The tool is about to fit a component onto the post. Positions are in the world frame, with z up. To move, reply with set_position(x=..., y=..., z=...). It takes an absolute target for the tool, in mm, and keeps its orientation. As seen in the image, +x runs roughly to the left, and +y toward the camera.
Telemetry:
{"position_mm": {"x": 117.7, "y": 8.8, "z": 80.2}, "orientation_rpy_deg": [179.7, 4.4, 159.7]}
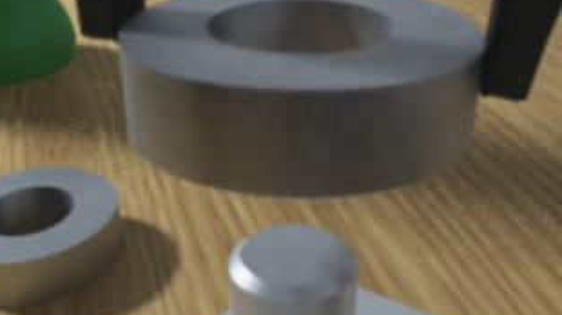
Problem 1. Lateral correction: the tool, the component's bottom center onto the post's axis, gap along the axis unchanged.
set_position(x=119.6, y=14.6, z=80.2)
